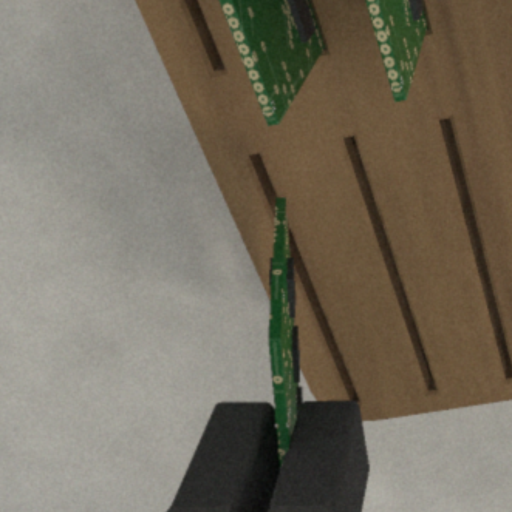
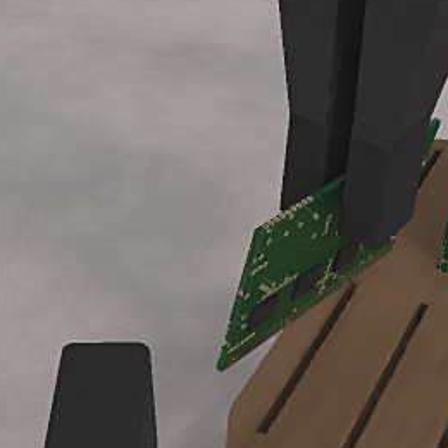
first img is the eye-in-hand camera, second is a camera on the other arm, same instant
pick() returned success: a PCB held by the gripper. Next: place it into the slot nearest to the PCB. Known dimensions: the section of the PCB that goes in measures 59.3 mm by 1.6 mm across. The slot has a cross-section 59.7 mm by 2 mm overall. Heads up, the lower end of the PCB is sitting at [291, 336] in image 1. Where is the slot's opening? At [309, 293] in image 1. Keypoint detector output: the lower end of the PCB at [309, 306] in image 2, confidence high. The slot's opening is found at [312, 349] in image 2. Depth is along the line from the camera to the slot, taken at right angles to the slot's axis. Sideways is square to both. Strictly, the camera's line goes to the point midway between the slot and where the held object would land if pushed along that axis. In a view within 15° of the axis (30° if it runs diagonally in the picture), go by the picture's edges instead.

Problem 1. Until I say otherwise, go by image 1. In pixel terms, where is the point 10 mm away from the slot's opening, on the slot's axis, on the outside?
[299, 322]
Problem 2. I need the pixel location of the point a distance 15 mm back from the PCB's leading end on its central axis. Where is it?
[290, 388]
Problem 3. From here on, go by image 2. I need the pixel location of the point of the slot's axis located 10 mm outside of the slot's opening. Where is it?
[317, 313]
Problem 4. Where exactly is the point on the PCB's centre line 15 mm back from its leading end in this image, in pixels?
[326, 256]
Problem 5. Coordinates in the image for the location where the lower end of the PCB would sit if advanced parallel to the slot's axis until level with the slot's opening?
[303, 350]
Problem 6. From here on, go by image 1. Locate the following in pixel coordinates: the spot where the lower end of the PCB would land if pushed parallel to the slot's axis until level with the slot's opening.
[304, 300]
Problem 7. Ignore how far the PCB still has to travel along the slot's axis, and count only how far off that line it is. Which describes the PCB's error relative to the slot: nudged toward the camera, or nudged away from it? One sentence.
It's nudged away from the camera.
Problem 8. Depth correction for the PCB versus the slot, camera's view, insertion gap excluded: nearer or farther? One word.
nearer
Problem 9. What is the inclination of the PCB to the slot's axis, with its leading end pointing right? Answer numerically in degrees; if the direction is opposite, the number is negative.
-11
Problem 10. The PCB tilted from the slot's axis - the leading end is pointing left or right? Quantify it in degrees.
11° left
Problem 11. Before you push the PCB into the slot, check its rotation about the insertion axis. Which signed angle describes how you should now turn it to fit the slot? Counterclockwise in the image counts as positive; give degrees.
+17°
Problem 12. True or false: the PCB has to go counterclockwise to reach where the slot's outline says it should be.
True.
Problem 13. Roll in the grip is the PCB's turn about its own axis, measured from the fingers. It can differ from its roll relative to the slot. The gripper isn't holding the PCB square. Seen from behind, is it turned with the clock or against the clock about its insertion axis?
It's turned with the clock.
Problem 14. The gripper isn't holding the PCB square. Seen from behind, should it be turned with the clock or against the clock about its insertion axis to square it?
It should be turned against the clock.
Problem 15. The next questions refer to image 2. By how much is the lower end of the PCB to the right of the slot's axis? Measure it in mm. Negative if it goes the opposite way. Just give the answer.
-1.9
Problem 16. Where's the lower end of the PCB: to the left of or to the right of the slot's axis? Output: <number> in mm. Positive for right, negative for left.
-1.9
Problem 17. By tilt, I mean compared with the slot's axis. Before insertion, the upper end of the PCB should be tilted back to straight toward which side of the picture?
Left
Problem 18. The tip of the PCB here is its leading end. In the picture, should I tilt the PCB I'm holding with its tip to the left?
No
